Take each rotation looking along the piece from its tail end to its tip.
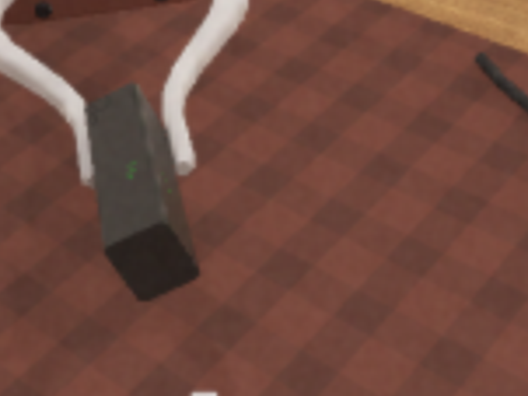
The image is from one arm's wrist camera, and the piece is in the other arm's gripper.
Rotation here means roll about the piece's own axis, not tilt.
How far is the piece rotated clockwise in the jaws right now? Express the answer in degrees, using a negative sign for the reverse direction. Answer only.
21
